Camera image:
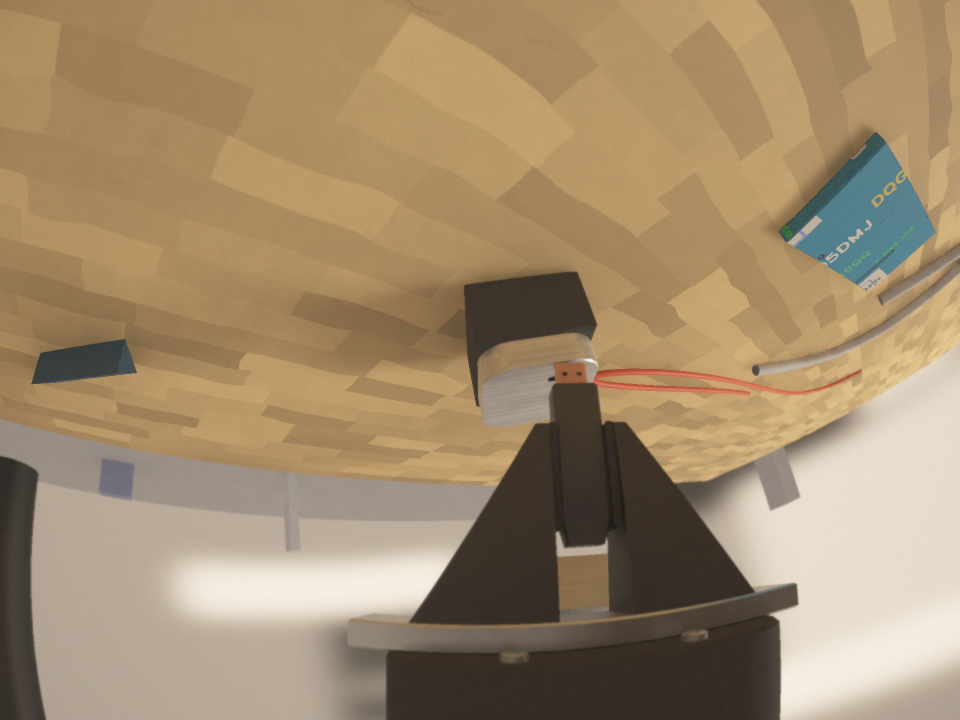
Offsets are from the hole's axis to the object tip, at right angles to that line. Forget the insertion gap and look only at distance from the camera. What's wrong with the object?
Too close to the camera.

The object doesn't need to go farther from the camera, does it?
Yes, it does.

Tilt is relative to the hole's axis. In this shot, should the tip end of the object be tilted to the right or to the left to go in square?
It should be tilted to the left.

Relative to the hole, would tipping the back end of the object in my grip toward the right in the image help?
Yes

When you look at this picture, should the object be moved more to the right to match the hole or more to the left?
left
